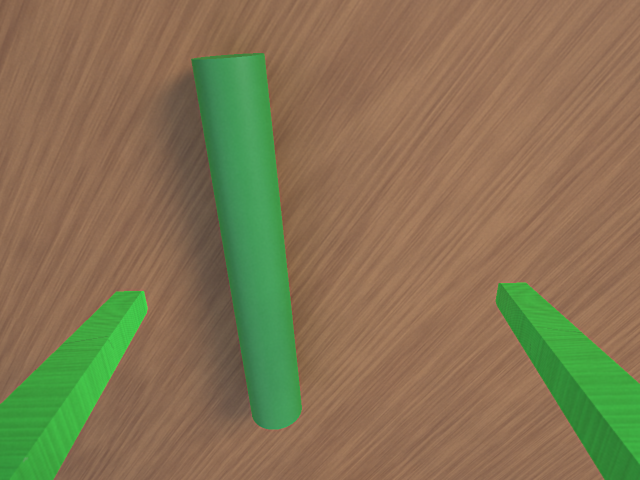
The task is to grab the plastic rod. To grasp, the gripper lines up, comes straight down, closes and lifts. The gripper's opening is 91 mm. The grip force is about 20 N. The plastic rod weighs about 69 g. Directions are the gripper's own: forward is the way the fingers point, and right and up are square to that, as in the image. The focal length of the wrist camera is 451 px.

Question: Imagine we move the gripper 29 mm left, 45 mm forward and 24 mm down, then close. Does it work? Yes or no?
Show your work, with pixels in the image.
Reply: Open fingertips: [119, 291] and [364, 286]
Their height above the table: 33 mm
Way in: clear.
Between the pads: nothing. They close 9 mm short of it.
Answer: No
